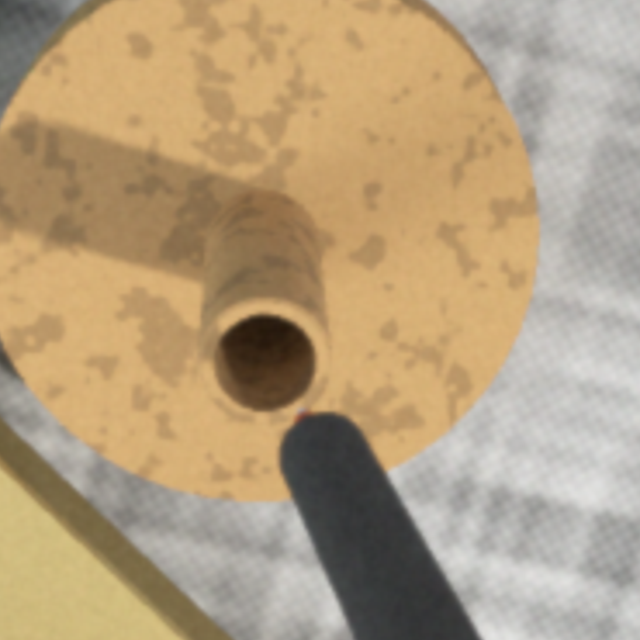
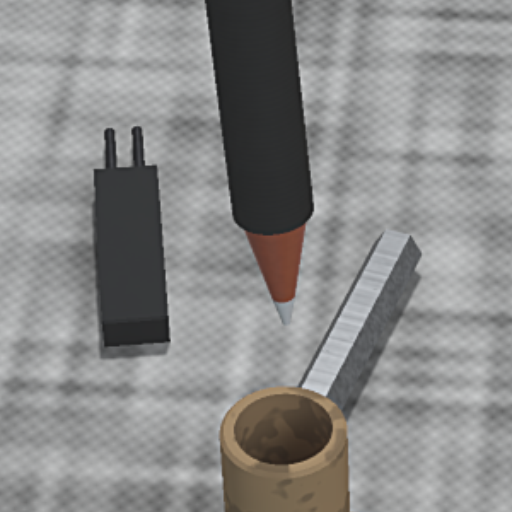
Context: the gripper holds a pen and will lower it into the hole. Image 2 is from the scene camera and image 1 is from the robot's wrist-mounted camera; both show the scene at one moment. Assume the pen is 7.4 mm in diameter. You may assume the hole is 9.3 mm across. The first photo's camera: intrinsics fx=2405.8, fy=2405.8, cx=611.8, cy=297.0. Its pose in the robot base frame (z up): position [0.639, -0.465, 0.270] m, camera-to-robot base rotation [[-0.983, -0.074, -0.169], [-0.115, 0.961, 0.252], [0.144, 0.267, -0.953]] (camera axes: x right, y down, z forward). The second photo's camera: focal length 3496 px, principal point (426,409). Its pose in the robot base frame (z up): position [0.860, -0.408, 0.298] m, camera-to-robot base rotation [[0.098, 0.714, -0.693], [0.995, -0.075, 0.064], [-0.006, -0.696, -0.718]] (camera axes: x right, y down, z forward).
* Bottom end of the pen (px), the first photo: (301,412)
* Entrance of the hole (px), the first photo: (265,362)
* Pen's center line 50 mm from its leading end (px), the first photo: (404,614)
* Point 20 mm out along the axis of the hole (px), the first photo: (266,434)
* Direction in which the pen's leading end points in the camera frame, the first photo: [-0.26, -0.22, 0.94]
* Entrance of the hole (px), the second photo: (283,429)
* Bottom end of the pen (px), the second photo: (286,323)
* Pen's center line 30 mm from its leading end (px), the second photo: (254,52)
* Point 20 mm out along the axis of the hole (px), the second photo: (275,275)
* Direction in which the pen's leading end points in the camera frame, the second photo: [0.07, 0.77, 0.64]
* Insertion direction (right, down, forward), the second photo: [0.01, 0.70, 0.72]
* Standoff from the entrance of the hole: 10.8 mm
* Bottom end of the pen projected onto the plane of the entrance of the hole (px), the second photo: (290,404)
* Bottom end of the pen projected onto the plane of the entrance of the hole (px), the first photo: (299,374)
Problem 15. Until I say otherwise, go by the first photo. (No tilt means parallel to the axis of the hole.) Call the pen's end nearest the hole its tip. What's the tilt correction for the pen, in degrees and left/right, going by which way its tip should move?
7° right
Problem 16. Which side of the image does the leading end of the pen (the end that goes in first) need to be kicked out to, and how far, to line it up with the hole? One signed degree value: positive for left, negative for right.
-7°
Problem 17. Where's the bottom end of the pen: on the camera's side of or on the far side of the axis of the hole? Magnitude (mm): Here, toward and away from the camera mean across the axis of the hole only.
Far side, 1.3 mm
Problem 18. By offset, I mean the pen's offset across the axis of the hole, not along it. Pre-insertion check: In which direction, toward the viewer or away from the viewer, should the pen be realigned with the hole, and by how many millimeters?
Toward the viewer, 1.3 mm
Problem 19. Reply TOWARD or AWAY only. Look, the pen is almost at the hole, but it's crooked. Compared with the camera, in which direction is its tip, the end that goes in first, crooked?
AWAY
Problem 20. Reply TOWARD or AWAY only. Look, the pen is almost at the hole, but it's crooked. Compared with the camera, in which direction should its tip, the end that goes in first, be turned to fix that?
TOWARD
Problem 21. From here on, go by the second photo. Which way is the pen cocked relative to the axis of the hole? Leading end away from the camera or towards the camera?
Towards
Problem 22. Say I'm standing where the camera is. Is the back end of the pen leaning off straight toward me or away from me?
Away
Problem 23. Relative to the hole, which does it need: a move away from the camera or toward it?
toward
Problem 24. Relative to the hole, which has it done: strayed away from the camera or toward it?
away
